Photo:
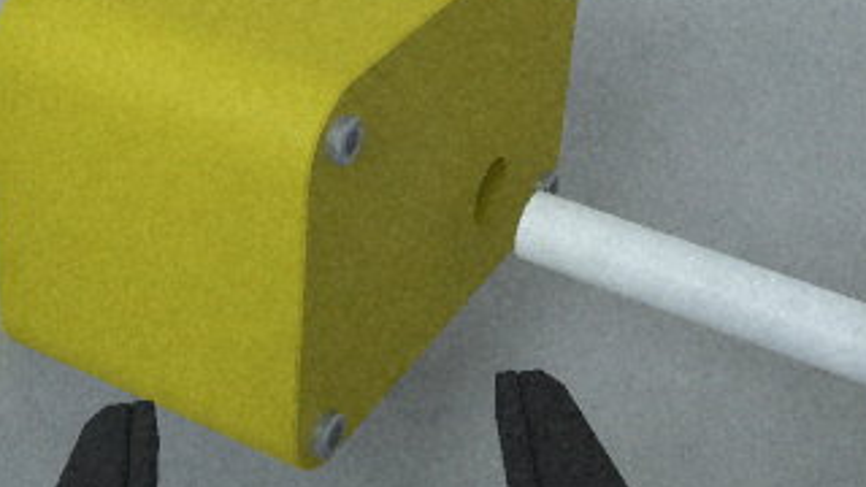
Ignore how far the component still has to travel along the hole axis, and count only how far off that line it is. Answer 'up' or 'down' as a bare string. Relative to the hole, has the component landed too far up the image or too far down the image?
down

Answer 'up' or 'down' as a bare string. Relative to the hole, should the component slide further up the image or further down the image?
up
